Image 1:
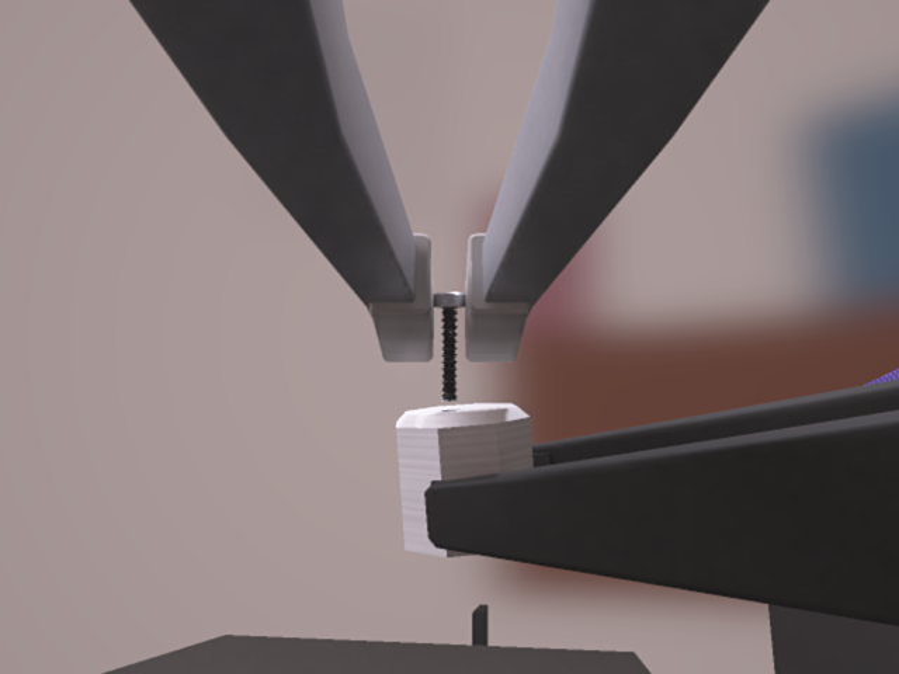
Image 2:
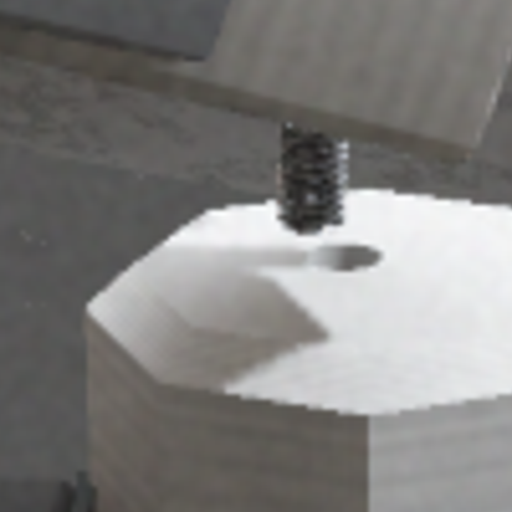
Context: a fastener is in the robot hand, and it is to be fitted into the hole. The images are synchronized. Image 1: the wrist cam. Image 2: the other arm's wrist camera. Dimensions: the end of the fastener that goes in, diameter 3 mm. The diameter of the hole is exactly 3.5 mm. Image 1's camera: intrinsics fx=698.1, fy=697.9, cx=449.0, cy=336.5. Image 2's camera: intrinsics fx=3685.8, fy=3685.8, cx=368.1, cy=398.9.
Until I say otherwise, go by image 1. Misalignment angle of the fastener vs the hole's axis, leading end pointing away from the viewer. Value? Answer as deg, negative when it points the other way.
-1
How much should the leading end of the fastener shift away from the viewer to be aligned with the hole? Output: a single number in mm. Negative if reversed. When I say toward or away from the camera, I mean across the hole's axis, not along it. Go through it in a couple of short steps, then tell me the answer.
Image 1: leading end at [449, 401], hole at [451, 410]
Image 2: leading end at [311, 223], hole at [342, 256]
Let g be the gap along the axis, d the offset away from image 1's camera, and s the offset to the right in image 1
s ≈ -0.2 mm
In image 1 it looks 1.5 mm out along the axis: 1.0 g + 0.08 d = 1.5
In image 2 it looks -1.3 mm across the axis (right is positive): 0.95 d + 0.32 s = -1.3
Solving: g = 1.6 mm, d = -1.3 mm
Answer: 1.3
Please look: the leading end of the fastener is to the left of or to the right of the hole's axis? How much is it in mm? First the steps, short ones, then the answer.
Leading end at [449, 401], hole at [451, 410]
Gap along the axis ≈ 1.6 mm
Pushed straight in, it lands at [450, 410]
Its miss has a component of 0.9 px to the left
Scale that way ≈ 5.86 px/mm
Offset = 0.9 / 5.86 = 0.2 mm
Answer: left, 0.2 mm
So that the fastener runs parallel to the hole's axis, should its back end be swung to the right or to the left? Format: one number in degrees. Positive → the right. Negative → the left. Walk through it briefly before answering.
Leading end at [449, 401]
10 mm back along its center line: [449, 342]
If it were straight, that would be at [445, 342]
The difference has a component of 4.3 px to the right
At about 5.88 px/mm, that's 4.3 / 5.88 = 0.7 mm
Its back end leans asin(0.7 / 10) = 4° that way, so its leading end points to the left
Answer: -4
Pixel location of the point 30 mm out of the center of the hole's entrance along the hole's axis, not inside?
[438, 236]
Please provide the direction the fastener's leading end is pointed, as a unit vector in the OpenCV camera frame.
[0.00, 1.00, -0.03]
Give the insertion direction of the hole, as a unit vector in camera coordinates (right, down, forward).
[0.07, 1.00, -0.02]
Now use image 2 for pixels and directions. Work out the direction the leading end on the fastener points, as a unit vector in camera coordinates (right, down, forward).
[-0.03, 0.90, 0.44]
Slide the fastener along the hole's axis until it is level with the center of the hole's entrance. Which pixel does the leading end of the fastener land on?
[311, 258]
